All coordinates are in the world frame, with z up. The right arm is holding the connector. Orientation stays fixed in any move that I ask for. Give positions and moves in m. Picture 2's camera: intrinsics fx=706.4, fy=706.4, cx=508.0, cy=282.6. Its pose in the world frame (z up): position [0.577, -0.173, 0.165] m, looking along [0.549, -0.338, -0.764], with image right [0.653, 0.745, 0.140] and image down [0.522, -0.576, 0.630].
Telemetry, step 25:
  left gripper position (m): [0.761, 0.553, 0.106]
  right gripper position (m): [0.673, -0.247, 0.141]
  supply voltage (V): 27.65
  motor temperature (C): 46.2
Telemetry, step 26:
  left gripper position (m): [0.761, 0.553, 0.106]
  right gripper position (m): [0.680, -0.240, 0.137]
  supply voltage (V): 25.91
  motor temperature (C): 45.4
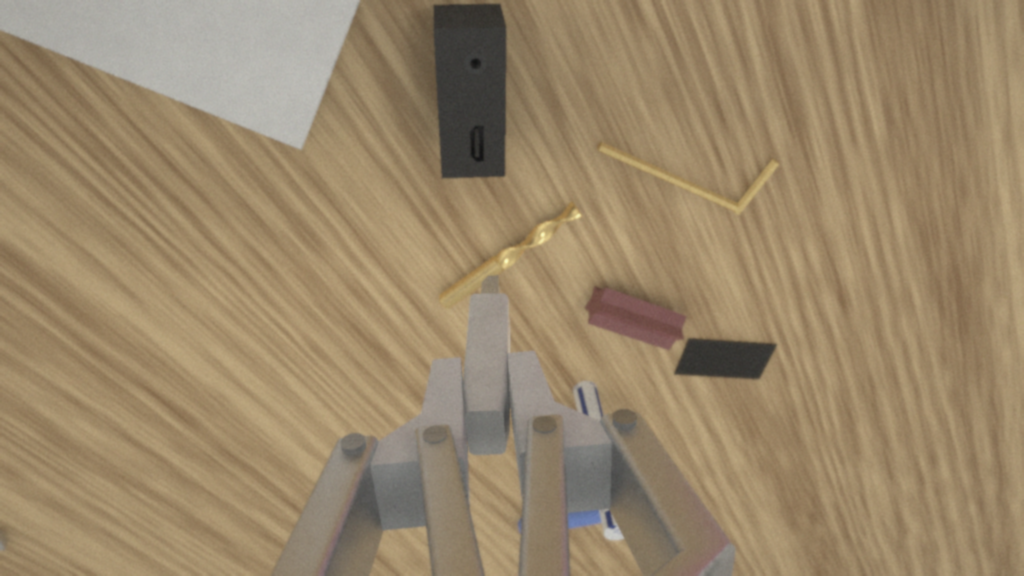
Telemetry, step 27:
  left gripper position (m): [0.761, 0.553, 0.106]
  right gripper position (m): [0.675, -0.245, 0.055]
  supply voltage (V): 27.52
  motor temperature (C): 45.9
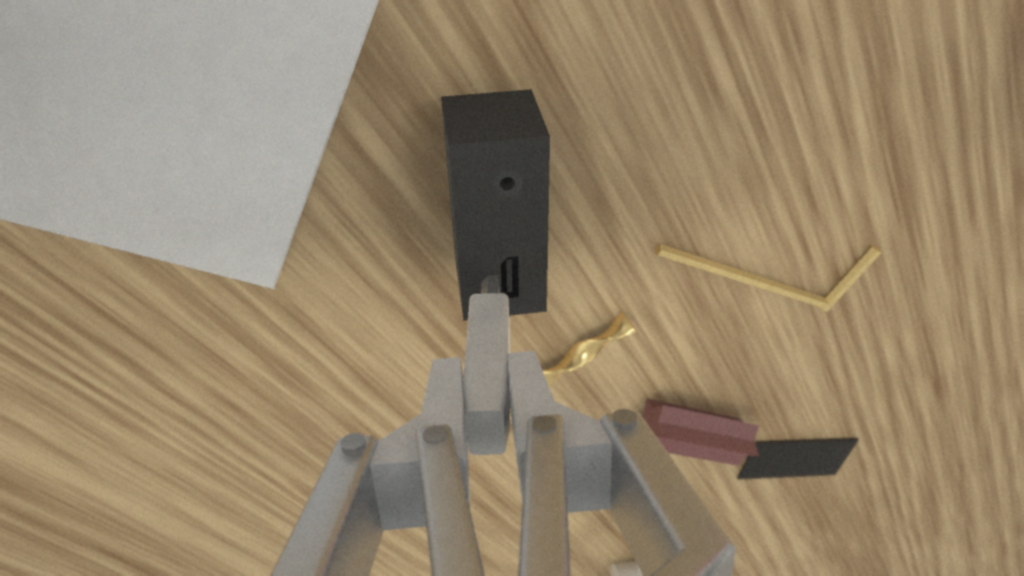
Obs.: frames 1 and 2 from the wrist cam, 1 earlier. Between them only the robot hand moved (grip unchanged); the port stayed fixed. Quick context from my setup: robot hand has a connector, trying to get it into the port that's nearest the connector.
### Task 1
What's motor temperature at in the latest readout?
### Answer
45.9 C
